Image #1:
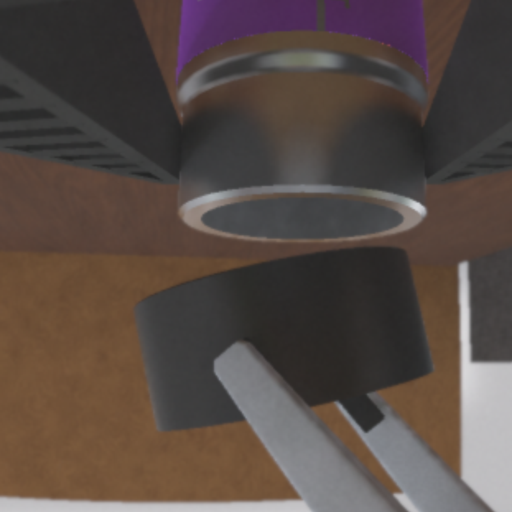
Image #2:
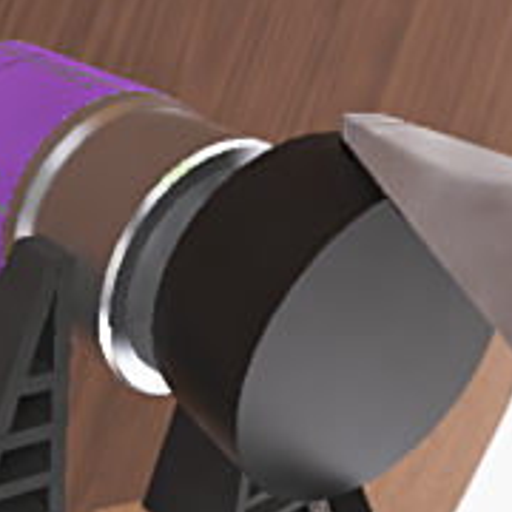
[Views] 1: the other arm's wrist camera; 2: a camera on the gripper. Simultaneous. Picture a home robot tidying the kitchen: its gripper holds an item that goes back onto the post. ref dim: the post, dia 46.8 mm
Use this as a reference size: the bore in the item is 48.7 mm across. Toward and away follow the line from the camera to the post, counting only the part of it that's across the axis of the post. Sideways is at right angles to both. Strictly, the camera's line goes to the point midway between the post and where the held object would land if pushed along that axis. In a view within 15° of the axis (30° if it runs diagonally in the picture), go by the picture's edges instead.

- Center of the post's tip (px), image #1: x=302, y=221
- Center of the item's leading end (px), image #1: x=270, y=283
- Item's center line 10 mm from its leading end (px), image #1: x=281, y=335
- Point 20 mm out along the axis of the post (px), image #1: x=302, y=327
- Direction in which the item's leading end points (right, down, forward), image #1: [-0.21, -0.97, 0.15]
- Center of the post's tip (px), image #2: x=217, y=275
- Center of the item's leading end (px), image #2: x=295, y=286
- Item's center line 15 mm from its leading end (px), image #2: x=357, y=330
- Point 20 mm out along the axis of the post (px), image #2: x=310, y=327
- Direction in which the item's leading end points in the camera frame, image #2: [-0.52, -0.24, 0.82]
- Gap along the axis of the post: 12 mm
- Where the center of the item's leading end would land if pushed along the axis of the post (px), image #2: x=243, y=259
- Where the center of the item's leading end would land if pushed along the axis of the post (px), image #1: x=271, y=223
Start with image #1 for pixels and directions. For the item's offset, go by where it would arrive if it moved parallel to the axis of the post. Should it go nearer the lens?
Yes
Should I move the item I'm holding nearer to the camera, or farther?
I should move it nearer.
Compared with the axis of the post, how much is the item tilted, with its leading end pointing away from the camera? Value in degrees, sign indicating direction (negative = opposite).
1
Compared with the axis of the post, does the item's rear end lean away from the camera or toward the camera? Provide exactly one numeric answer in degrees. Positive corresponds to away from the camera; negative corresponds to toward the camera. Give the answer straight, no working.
-1
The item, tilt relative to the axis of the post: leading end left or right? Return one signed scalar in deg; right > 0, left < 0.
-12
